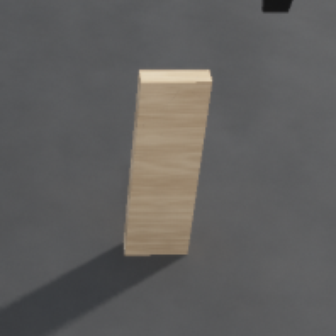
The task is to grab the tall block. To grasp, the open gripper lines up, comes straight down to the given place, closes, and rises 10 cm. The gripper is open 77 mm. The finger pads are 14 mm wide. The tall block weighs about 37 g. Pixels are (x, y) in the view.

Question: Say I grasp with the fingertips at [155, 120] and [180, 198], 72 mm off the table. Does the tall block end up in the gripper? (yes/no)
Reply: yes
